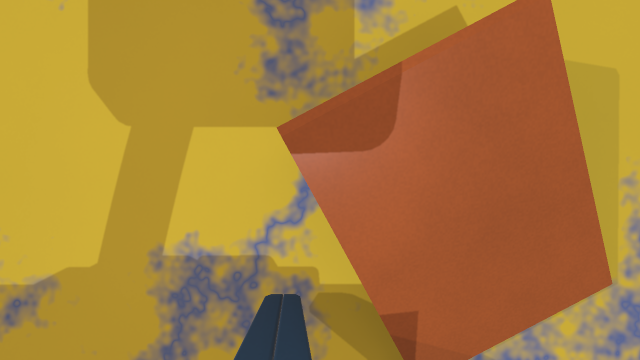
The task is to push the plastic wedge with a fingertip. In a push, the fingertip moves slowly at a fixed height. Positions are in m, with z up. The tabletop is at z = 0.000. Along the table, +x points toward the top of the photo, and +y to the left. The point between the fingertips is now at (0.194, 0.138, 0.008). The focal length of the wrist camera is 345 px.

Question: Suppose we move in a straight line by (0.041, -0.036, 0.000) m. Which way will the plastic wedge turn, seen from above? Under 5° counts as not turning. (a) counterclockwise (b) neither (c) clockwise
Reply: c
